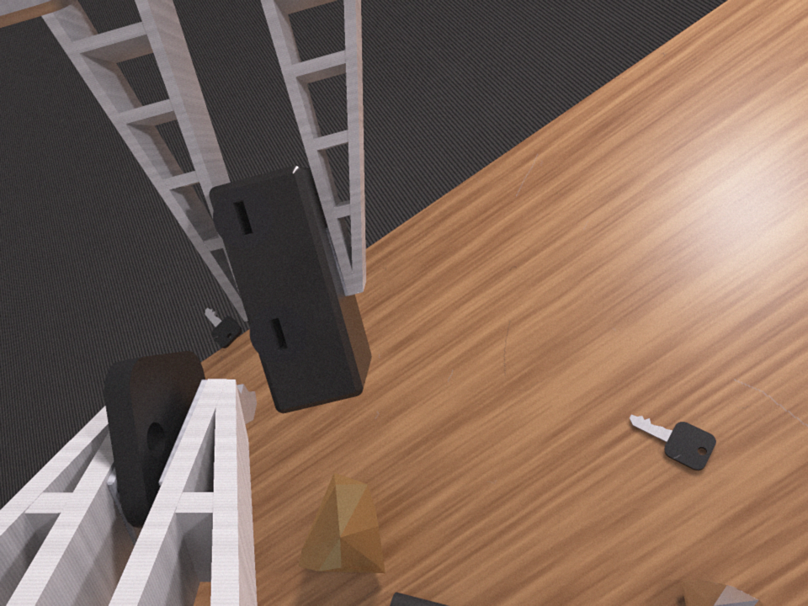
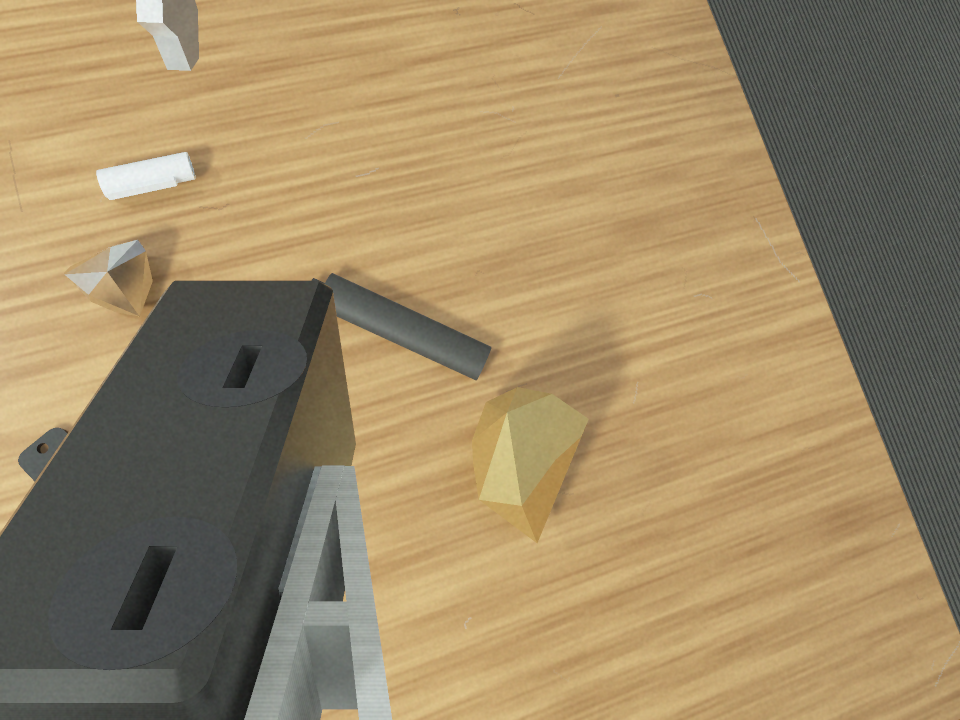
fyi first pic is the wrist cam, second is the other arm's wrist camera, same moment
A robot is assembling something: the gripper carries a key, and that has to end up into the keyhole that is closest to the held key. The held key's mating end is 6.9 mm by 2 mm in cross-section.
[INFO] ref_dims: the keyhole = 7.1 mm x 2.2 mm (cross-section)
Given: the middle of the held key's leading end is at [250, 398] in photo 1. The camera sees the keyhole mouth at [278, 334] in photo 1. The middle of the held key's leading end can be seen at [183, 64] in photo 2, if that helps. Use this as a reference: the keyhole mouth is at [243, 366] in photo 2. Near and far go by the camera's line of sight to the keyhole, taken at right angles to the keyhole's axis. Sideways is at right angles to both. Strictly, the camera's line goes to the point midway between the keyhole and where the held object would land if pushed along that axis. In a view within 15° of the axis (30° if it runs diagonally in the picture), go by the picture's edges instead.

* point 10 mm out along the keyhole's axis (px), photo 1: [267, 346]
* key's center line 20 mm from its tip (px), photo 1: [201, 417]
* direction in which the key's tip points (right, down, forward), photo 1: [0.08, 0.02, 1.00]
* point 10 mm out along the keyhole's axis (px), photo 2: [221, 282]
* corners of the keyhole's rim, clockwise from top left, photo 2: [242, 345], [262, 345], [244, 388], [222, 388]
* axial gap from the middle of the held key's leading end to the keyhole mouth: 28.5 mm
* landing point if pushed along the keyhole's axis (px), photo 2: [251, 339]
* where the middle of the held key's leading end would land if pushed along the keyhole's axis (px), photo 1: [286, 353]
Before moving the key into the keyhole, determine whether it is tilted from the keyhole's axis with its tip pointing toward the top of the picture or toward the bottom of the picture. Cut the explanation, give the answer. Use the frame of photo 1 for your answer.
down
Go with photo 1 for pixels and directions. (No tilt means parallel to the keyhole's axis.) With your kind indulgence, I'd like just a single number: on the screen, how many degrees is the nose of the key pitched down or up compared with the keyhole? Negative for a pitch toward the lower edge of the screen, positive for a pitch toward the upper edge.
-12°
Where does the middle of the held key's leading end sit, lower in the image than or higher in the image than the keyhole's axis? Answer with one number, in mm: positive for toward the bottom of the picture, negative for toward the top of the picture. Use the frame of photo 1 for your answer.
4.4
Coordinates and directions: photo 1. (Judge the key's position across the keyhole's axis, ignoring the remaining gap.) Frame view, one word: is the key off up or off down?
down
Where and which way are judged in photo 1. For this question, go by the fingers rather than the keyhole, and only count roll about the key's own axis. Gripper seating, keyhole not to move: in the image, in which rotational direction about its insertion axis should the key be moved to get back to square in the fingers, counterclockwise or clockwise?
Clockwise
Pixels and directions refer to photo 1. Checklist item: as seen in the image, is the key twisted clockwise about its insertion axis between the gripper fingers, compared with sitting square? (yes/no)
No
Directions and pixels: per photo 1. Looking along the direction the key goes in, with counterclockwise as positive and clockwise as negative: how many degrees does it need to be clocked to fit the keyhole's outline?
4°
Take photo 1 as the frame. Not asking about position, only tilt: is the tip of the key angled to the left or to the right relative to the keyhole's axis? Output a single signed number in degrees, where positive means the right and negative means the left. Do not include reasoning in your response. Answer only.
4
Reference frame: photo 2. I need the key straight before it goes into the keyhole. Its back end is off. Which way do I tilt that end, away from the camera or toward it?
Away from the camera.
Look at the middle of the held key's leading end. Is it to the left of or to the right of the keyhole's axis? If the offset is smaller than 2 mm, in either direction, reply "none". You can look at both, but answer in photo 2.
none
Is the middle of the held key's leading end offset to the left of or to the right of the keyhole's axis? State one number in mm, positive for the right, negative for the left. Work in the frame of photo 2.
1.5
